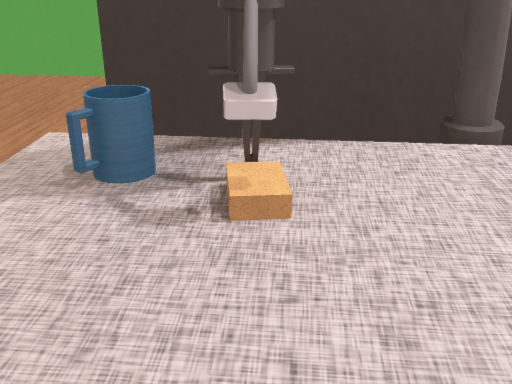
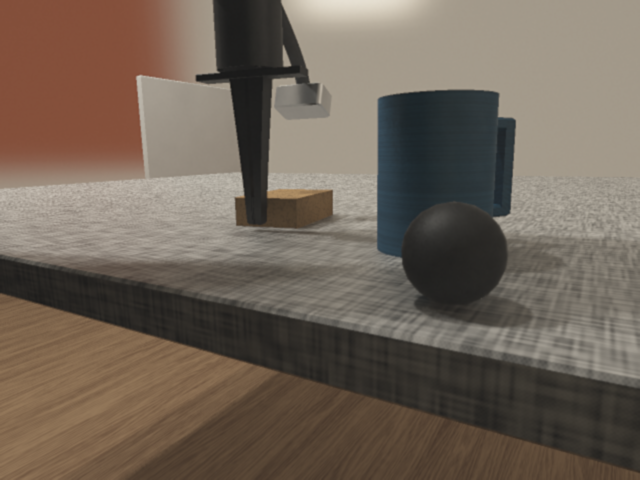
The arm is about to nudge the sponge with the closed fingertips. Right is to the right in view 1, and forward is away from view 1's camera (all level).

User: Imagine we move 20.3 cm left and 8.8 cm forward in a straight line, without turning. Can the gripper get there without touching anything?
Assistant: No
